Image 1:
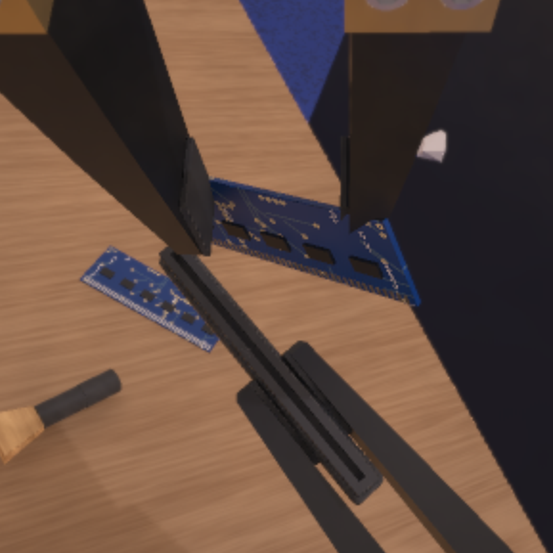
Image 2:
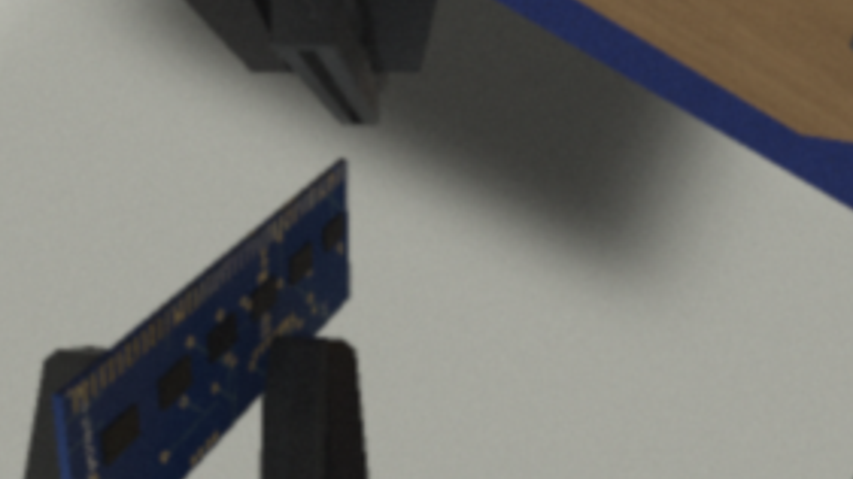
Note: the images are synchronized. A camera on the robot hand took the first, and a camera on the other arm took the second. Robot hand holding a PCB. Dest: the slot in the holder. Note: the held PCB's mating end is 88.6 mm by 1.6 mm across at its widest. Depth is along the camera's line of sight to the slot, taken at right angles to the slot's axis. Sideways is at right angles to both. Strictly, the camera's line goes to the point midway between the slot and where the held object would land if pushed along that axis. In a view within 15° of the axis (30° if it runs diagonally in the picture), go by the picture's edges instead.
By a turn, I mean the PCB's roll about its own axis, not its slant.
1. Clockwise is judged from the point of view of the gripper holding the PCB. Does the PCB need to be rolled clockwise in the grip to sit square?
no
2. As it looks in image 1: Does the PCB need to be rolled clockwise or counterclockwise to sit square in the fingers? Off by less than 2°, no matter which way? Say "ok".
counterclockwise
